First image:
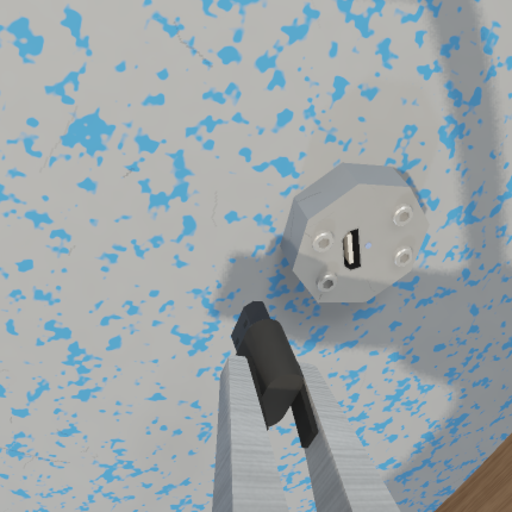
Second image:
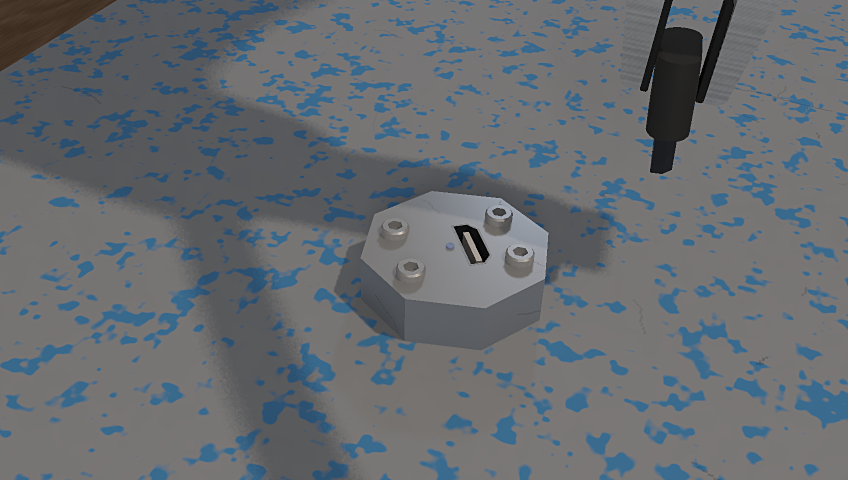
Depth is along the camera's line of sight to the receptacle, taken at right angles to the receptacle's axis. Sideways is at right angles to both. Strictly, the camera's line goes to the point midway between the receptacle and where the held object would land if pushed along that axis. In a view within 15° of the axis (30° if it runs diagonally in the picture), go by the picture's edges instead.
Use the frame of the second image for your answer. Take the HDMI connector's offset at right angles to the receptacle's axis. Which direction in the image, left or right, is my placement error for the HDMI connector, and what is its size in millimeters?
Right, 39.1 mm

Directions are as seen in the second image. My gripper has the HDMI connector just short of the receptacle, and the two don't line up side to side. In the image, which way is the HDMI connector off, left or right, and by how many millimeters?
Right, 39.1 mm

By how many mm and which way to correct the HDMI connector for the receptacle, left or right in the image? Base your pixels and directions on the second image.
39.1 mm left

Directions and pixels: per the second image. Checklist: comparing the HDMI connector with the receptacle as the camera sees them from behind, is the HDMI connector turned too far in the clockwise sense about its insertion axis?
Yes

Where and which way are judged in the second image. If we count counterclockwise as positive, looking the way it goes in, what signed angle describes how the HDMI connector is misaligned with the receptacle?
-28°

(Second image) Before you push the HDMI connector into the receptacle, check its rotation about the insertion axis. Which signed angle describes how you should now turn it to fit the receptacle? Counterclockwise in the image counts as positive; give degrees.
+28°

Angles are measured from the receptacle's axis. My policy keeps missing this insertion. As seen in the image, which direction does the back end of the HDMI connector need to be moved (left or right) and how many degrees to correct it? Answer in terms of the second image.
Right, 2 degrees

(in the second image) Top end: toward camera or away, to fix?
toward
